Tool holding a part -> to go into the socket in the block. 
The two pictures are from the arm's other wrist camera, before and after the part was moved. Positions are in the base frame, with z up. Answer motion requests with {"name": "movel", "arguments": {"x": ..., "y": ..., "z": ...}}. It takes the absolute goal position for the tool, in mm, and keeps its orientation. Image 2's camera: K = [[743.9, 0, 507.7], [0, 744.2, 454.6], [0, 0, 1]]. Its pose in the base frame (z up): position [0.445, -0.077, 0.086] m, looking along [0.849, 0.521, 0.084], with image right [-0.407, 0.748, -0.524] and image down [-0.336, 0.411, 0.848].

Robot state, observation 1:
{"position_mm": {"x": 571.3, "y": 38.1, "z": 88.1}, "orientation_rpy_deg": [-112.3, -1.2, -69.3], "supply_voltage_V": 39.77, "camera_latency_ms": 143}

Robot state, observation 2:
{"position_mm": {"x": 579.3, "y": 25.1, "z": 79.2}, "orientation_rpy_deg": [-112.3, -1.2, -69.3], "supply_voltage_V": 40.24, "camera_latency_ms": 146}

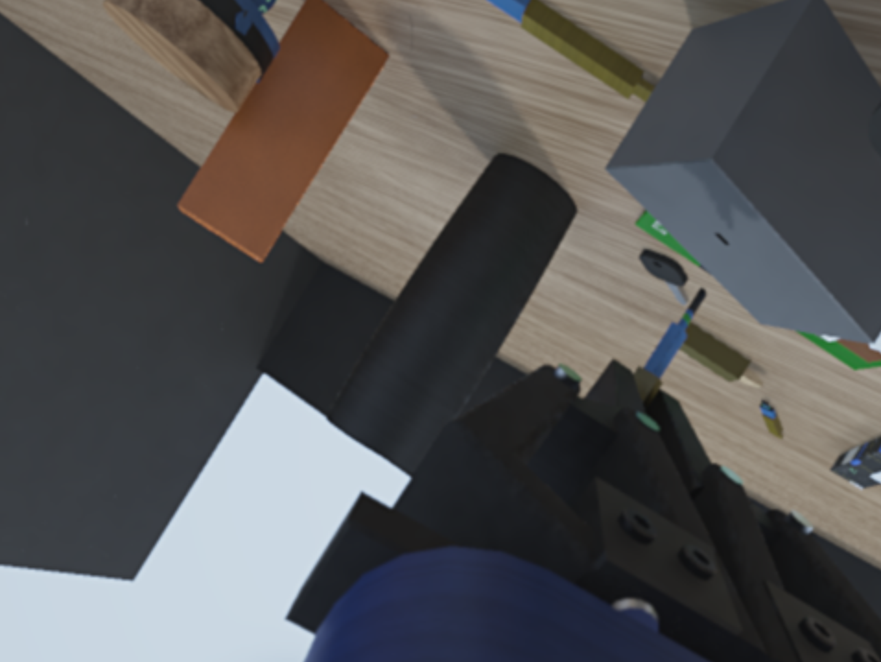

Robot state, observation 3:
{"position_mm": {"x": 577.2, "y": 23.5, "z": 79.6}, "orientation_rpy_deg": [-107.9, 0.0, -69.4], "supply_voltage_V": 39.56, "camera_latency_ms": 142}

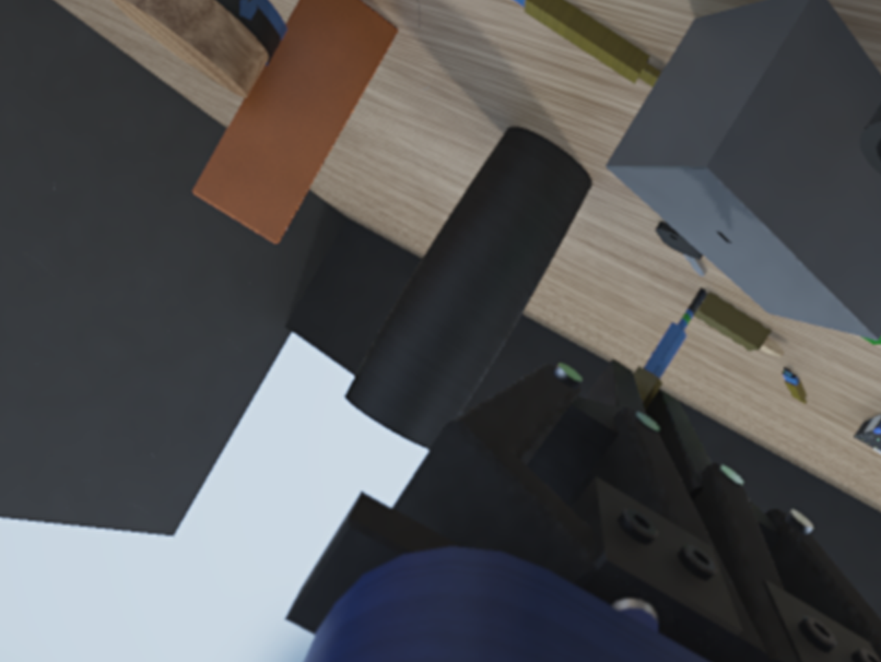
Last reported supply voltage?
39.56 V
